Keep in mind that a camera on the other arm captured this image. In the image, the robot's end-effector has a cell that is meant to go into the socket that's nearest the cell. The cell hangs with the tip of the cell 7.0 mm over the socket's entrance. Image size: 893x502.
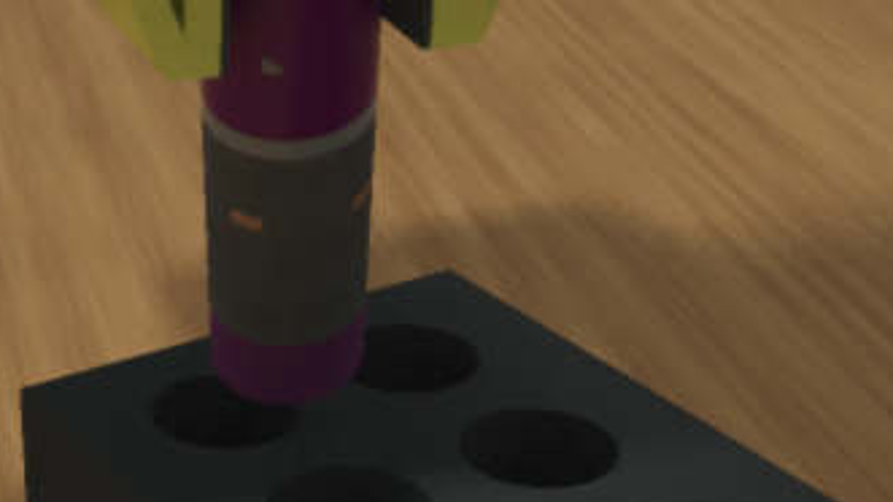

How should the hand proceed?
Tilt the cell's top 19 degrees away from the camera, pivoting on its tip. Move the cell 5.6 mm left and 1.1 mm away from the camera. Then slide it straight in.

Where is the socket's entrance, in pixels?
x=226, y=410

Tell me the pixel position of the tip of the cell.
x=286, y=350

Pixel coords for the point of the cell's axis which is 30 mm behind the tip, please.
x=288, y=88

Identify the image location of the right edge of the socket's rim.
x=303, y=411

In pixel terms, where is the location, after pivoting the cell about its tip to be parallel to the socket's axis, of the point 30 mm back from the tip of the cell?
x=299, y=27

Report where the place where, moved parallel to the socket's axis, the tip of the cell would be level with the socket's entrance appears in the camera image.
x=283, y=416
